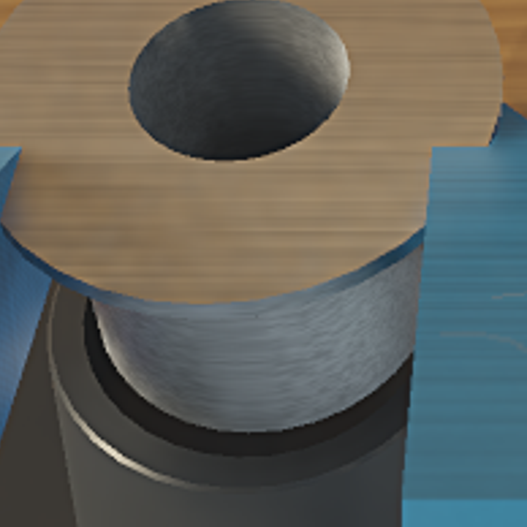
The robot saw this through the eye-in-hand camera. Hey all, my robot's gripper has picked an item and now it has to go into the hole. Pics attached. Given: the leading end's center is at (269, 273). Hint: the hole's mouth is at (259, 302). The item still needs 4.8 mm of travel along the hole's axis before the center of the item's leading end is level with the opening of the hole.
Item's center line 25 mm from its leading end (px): (244, 107)
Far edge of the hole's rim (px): (256, 176)
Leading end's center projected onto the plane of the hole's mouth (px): (270, 304)
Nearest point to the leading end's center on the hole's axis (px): (258, 271)
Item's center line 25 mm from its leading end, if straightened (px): (264, 88)
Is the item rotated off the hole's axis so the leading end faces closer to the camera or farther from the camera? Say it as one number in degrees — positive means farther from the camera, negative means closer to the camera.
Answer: 5
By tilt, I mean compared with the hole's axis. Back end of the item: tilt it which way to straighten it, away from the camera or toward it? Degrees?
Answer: Away from the camera, 5°
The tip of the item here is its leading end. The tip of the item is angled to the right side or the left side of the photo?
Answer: It is angled to the right side.
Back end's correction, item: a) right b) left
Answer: a
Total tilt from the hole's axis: 6°
